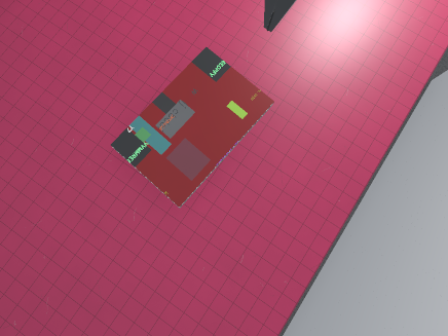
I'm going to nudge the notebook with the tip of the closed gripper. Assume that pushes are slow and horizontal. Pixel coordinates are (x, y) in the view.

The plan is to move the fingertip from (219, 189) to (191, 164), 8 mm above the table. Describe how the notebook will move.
It slides, and turns clockwise by about 10° (seen from above).
